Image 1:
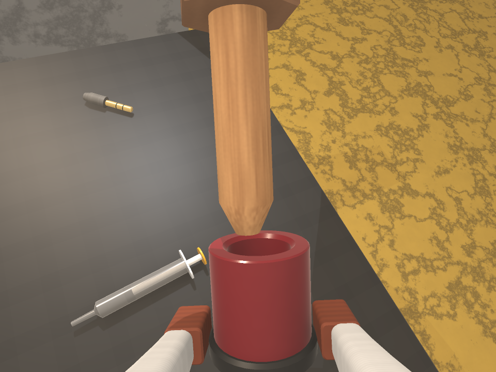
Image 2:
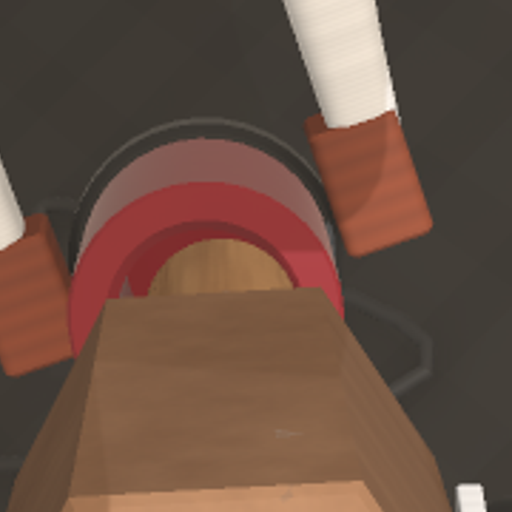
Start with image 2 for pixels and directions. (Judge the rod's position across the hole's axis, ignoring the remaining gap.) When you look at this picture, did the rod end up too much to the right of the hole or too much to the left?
right
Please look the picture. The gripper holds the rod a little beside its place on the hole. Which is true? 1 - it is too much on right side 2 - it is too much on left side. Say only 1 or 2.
1
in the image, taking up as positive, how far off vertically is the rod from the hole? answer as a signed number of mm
+3.7 mm
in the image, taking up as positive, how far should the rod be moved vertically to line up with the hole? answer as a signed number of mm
-3.7 mm
